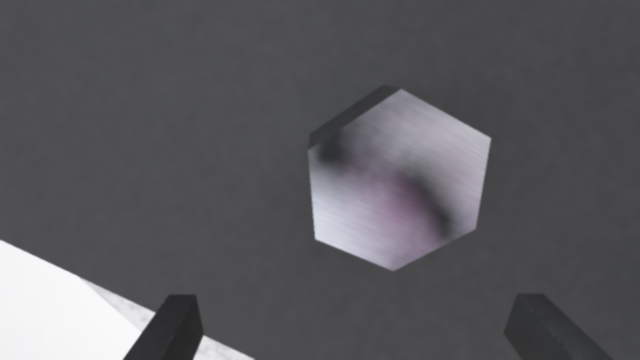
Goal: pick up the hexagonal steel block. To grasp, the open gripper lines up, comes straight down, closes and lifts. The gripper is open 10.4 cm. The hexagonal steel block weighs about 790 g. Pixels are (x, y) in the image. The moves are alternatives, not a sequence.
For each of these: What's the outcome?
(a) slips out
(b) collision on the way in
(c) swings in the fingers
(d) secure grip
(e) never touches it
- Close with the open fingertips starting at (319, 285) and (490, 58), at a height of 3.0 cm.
e
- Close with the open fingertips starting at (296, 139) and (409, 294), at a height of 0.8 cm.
a
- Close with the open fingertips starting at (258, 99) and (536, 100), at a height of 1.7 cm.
a
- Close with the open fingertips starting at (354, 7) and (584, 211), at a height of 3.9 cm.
e
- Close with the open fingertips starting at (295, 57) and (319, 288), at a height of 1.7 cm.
a
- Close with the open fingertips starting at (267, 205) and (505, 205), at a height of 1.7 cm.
d
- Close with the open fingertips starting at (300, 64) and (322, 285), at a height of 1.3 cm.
a
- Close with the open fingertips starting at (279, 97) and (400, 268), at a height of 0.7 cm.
d
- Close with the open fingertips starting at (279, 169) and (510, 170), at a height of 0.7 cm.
d
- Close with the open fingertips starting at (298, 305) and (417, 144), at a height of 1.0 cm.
b
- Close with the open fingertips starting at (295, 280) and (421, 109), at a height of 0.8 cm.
b
